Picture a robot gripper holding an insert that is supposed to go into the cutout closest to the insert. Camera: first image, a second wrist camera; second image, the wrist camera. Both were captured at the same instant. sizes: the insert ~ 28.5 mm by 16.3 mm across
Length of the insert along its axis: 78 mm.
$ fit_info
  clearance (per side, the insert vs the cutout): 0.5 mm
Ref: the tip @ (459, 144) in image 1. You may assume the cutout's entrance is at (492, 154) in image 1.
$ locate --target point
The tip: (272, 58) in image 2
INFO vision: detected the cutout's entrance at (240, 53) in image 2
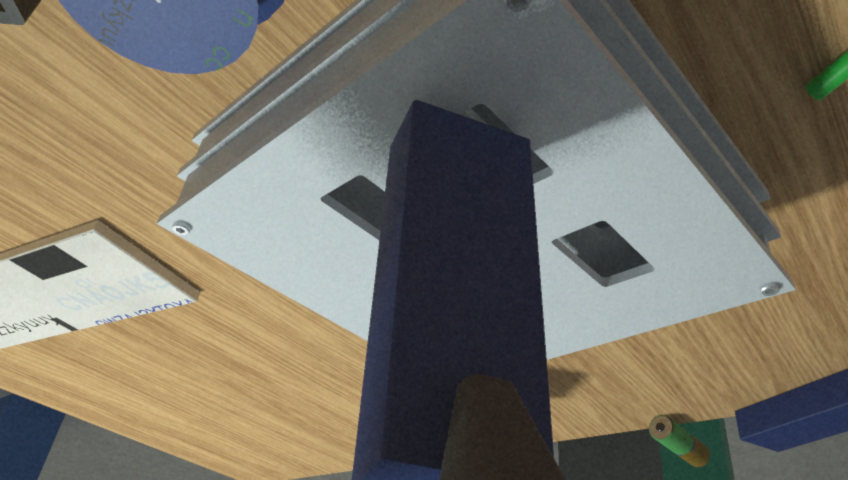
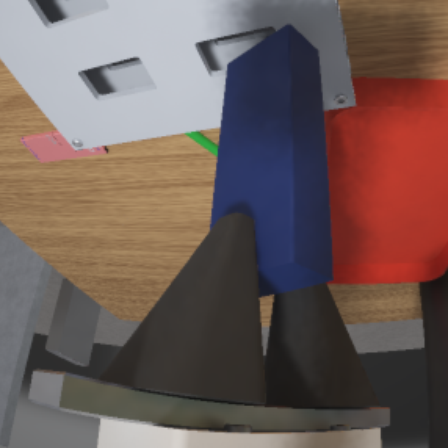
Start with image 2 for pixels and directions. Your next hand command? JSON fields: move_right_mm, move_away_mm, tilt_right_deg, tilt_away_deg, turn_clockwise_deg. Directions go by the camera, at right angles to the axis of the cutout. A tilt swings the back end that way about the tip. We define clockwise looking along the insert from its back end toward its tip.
{"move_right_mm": -11.2, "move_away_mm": 4.1, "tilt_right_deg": -1, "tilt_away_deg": -3, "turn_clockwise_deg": 26}
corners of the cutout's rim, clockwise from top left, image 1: (425, 135), (481, 101), (556, 173), (500, 199)
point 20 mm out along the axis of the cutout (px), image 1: (488, 219)
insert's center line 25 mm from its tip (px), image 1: (457, 228)
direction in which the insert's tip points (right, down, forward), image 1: [0.05, -0.78, 0.62]
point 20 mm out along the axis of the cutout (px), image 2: (235, 91)
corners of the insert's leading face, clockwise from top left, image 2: (226, 64), (289, 22), (319, 51), (257, 88)
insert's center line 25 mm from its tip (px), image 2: (271, 114)
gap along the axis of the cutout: 6 mm
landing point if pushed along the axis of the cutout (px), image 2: (272, 47)
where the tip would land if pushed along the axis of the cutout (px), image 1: (461, 126)
